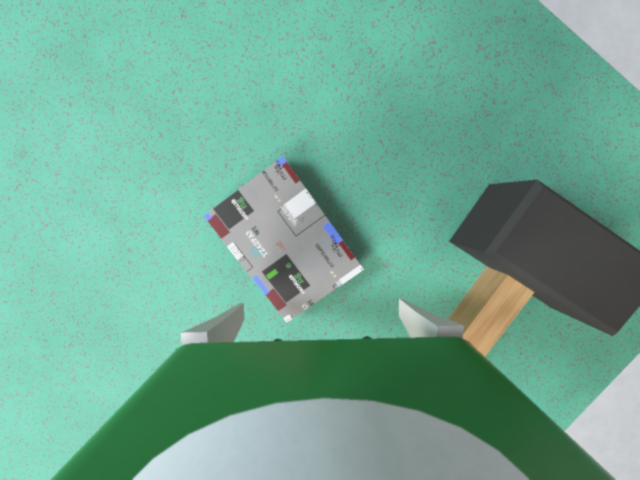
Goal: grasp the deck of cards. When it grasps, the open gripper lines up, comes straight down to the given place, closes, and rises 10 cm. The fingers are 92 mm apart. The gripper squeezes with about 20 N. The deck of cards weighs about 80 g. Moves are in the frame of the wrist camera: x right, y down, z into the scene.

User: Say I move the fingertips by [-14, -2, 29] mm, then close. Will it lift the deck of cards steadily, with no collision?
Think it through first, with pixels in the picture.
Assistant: Open fingertips: [236, 297] and [366, 294]
Their height above the table: 8 mm
Way in: clear.
The fingers overlap it by 9 mm from their tips.
They meet a corner or a slope.
That's too steep for friction to hold.
Answer: No.
